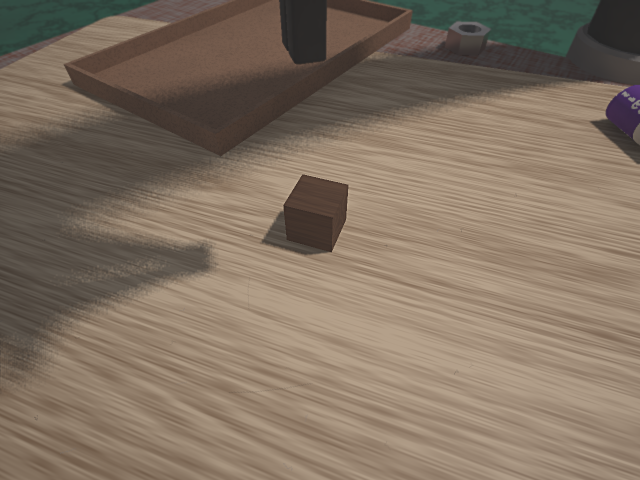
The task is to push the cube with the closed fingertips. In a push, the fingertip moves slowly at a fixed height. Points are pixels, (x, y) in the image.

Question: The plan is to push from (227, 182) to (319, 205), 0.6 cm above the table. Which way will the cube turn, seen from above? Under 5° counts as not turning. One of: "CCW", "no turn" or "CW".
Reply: CW
